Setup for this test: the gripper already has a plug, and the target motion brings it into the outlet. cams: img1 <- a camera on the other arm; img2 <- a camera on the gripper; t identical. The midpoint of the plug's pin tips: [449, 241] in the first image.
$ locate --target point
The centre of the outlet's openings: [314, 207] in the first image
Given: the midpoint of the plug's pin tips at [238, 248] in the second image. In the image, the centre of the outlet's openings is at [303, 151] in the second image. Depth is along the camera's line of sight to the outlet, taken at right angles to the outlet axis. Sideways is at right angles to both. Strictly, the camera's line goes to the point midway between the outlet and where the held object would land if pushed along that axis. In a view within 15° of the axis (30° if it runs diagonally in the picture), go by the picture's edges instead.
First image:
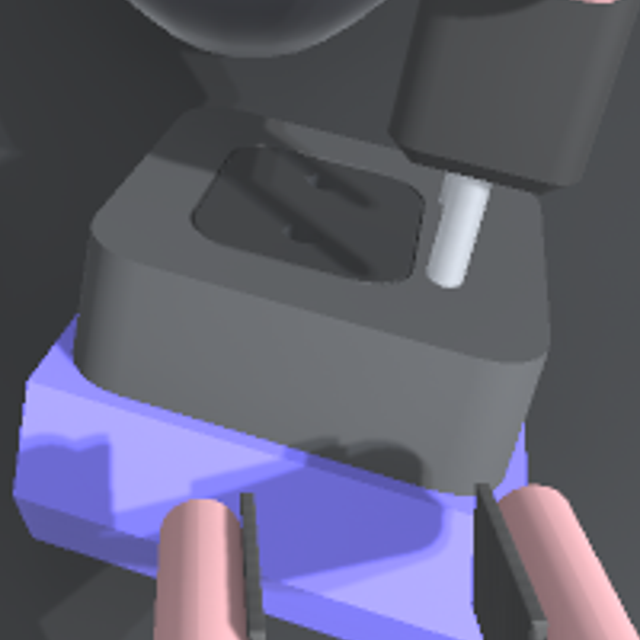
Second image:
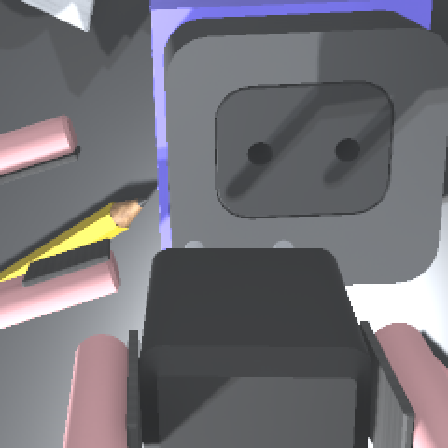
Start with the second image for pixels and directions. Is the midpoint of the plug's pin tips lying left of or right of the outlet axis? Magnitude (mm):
20.7 mm left
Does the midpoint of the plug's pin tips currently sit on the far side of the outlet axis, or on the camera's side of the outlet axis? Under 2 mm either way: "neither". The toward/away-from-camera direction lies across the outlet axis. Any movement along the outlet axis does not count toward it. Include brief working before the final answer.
The second image: tip at [238, 248], outlet at [303, 151]
The first image: tip at [449, 241], outlet at [314, 207]
Let g be the gap along the axis, d the offset away from the second image's camera, and s the offset to the right in the second image
s ≈ -20.7 mm
In the second image it looks 11.3 mm out along the axis: 0.42 g + 0.9 d + 0.14 s = 11.3
In the first image it looks -0.3 mm out along the axis: 0.91 g + 0.12 d + 0.4 s = -0.3
Solving: g = 7.1 mm, d = 12.4 mm
So: Far side
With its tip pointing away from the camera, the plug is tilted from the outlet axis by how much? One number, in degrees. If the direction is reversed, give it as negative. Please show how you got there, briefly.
If it were straight, the plug would be seen about 30° from end-on
It's seen about 29° from end-on
Its tail end leans 30 - 29 = 1° towards the camera, so its tip points away from the camera
So: 1
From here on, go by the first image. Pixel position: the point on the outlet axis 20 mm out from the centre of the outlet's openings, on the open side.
[343, 78]
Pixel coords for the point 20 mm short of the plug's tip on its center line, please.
[489, 100]
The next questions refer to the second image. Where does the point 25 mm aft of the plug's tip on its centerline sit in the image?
[245, 315]
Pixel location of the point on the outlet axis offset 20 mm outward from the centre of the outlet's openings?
[326, 190]
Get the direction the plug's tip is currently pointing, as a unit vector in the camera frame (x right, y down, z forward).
[0.07, -0.29, 0.96]
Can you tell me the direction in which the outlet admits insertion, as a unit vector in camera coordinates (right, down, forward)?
[-0.01, -0.29, 0.96]
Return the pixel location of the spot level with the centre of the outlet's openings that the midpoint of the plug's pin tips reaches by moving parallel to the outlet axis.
[234, 232]
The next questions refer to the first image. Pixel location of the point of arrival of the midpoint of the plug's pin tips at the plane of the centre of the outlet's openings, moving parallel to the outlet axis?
[435, 289]
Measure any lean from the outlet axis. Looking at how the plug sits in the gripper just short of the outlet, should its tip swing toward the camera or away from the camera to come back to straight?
Its tip should swing 5° toward the camera.
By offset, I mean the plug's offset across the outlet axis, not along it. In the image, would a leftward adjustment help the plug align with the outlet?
Yes
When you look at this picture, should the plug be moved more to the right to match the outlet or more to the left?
left
